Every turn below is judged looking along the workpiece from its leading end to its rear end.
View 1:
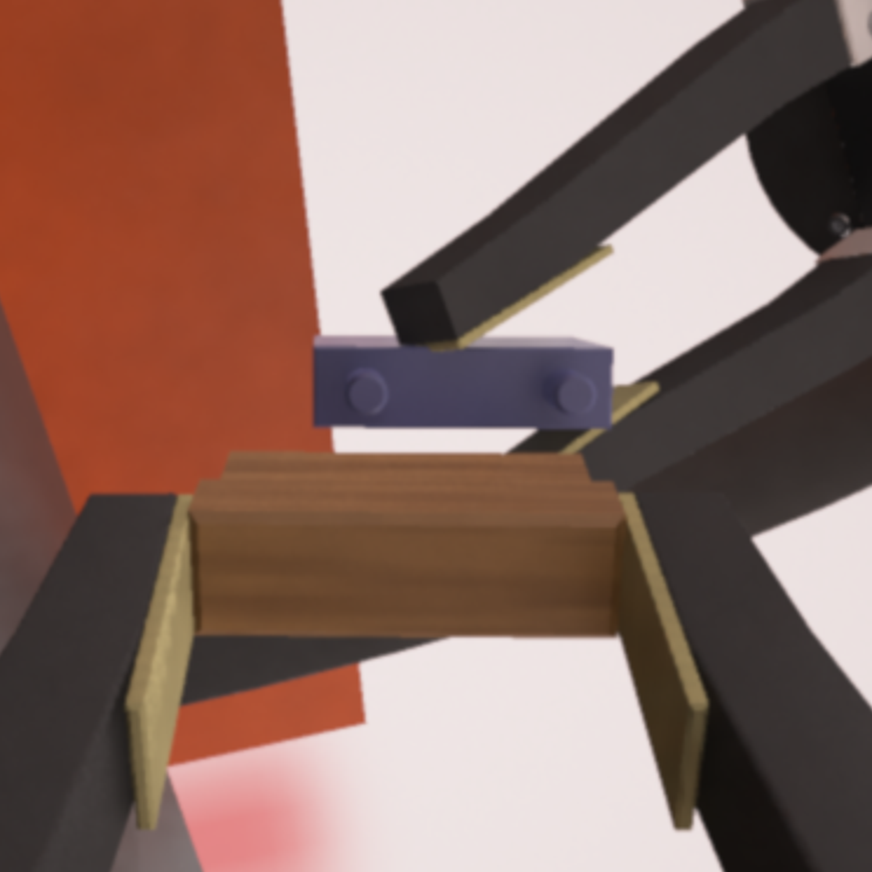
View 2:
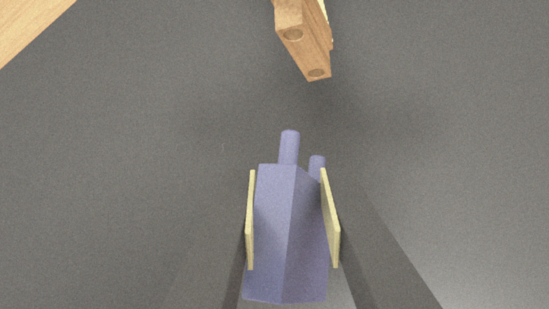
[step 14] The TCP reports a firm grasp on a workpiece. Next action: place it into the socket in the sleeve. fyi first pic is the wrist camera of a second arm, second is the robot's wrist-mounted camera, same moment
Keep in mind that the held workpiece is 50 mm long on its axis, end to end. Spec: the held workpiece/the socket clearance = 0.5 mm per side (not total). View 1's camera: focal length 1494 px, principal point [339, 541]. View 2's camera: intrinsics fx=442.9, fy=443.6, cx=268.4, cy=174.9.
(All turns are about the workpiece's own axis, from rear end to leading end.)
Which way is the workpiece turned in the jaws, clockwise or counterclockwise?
clockwise
